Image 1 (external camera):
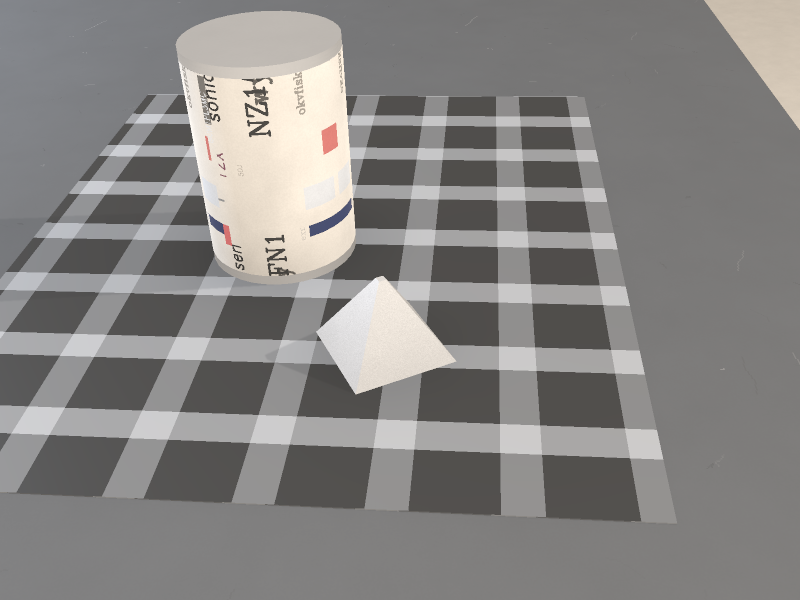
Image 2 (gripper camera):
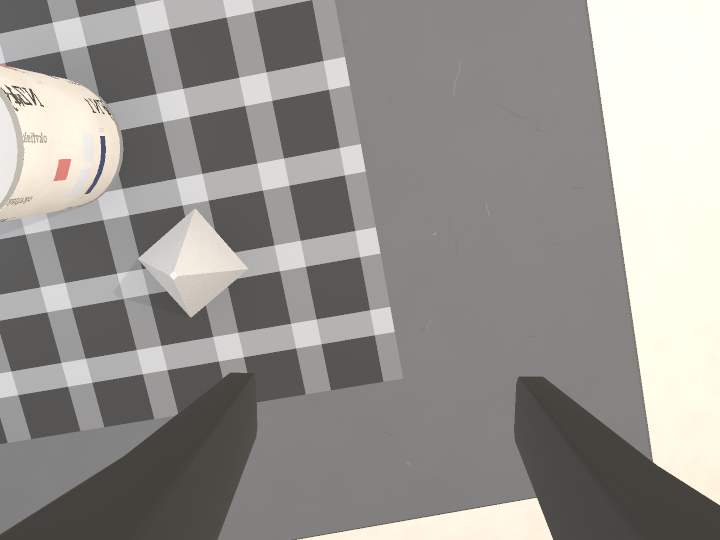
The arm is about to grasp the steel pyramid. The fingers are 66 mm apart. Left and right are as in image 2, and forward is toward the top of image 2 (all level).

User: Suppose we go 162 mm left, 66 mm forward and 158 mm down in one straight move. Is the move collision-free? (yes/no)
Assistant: no
